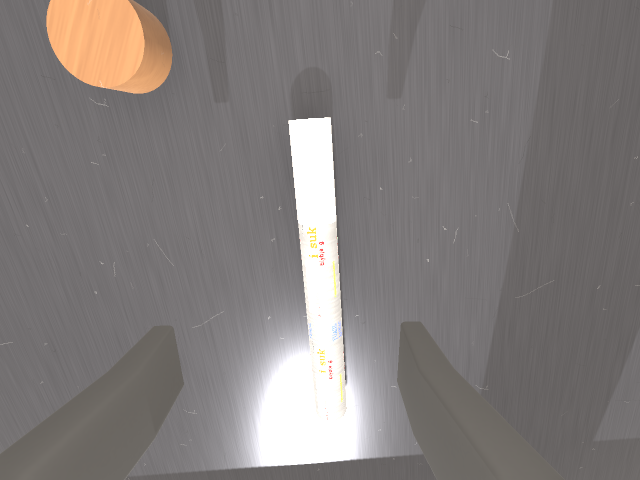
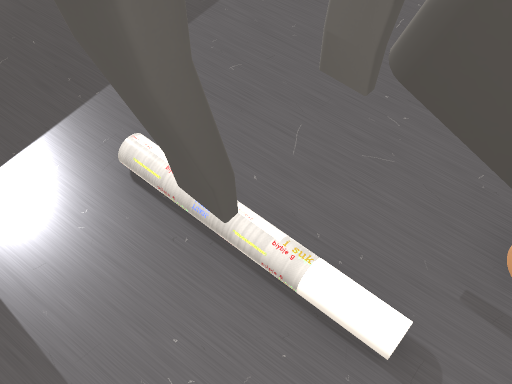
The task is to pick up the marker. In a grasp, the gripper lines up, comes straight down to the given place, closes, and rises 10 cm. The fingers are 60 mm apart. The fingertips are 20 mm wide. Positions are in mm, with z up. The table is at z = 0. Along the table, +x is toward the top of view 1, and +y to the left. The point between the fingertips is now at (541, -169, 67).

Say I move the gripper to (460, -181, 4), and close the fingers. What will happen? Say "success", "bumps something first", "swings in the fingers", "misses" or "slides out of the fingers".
success

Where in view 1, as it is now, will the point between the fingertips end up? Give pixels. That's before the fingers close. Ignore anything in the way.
(327, 407)

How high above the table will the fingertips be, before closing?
4 mm

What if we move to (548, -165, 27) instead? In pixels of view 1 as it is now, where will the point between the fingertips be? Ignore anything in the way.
(289, 271)

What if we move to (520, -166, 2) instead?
(297, 304)
